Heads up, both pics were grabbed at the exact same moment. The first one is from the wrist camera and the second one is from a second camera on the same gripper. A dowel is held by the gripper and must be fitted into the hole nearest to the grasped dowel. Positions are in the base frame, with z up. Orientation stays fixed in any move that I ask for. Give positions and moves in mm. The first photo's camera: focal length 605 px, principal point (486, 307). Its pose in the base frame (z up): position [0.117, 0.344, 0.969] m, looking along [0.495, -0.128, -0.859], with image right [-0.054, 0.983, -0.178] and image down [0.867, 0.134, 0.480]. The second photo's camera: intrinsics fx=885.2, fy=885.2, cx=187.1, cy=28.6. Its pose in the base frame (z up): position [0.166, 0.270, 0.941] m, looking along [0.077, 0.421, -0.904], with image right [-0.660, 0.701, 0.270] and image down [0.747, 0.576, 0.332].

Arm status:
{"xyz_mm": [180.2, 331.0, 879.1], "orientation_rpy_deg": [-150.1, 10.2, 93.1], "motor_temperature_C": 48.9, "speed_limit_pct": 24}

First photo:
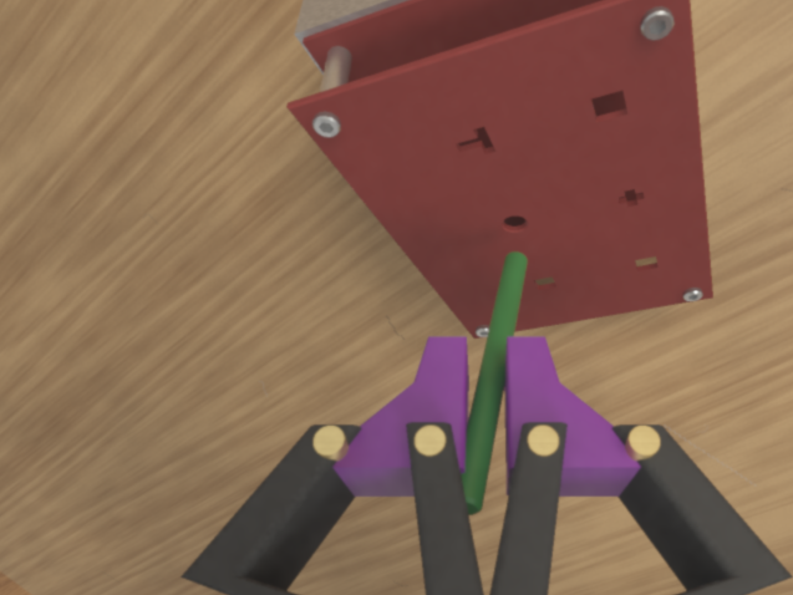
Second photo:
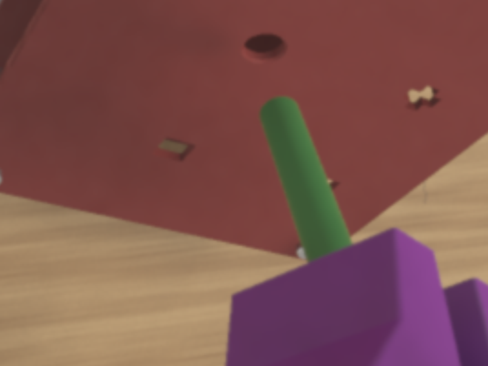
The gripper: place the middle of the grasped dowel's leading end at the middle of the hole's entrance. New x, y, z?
[175.8, 329.0, 869.4]
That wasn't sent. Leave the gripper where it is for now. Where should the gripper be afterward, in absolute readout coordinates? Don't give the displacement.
[180.2, 331.0, 879.1]
